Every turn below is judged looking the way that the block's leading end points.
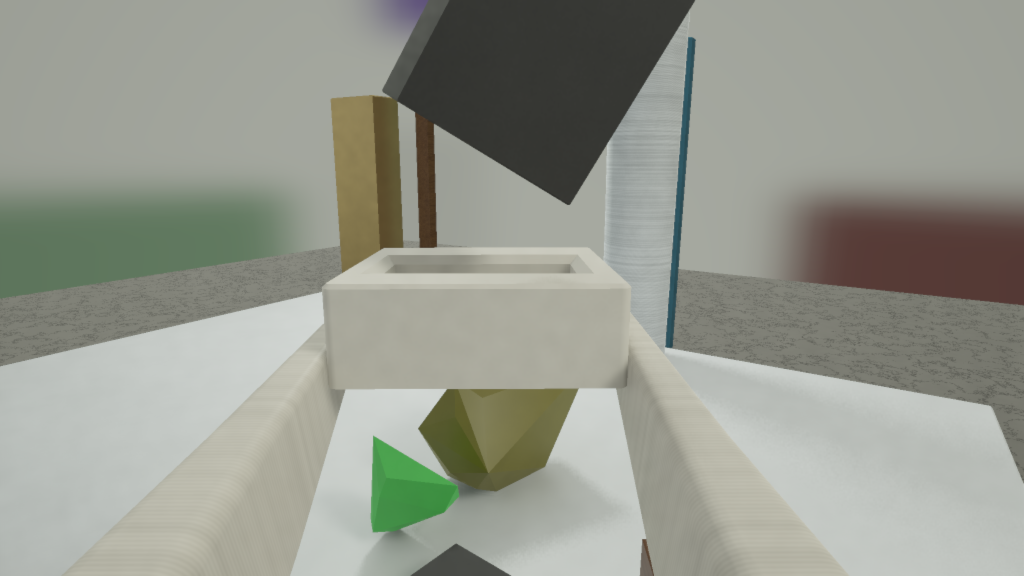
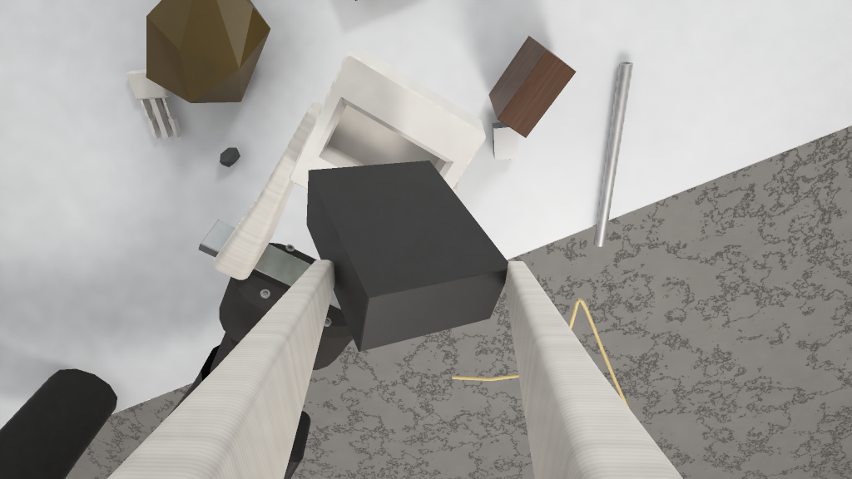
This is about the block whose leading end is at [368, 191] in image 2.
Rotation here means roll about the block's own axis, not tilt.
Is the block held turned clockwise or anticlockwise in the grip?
clockwise

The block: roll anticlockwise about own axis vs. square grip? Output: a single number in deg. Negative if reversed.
-13
